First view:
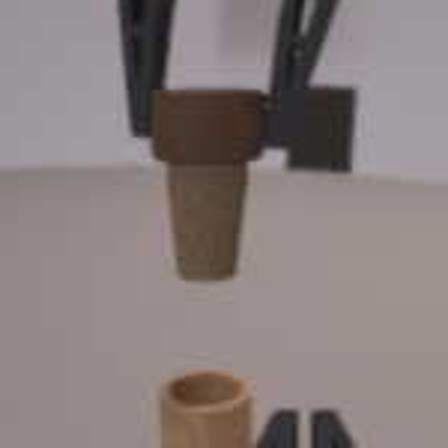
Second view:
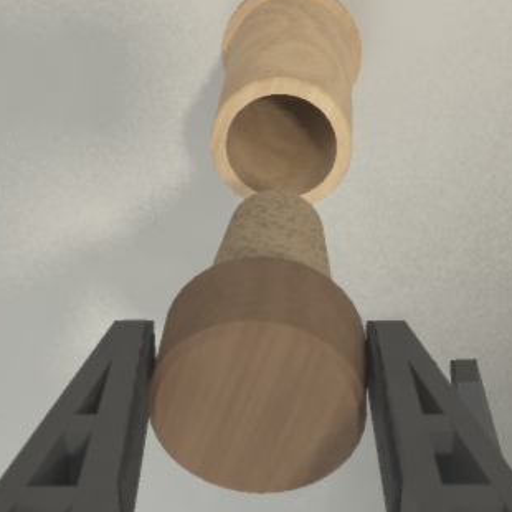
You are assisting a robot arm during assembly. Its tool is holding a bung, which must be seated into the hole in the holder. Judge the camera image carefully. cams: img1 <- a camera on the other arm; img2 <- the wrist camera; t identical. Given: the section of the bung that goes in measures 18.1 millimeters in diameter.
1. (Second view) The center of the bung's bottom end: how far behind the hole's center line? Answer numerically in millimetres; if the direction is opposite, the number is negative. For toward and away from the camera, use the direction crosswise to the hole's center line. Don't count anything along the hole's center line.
-0.4
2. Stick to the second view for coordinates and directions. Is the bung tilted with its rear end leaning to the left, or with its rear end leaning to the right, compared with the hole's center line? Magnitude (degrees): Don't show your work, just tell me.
0°
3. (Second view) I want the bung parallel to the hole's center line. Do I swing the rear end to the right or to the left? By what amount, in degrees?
0°
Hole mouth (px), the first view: (205, 389)
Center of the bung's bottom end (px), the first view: (207, 273)
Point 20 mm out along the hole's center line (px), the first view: (204, 314)
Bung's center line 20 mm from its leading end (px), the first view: (207, 190)
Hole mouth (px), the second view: (281, 147)
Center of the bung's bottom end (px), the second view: (276, 232)
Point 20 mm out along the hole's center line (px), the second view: (275, 202)
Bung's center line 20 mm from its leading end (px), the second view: (268, 306)
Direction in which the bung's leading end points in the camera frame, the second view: [0.04, -0.60, 0.80]
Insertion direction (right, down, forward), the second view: [0.04, -0.60, 0.80]
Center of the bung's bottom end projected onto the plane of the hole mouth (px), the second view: (285, 145)
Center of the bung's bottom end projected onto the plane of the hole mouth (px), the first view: (208, 388)
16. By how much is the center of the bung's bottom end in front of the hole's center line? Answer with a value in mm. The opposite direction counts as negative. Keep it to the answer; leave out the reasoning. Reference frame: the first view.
-0.1
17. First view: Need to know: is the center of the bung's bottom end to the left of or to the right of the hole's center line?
Right
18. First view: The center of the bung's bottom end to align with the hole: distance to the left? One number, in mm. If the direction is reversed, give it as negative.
0.8
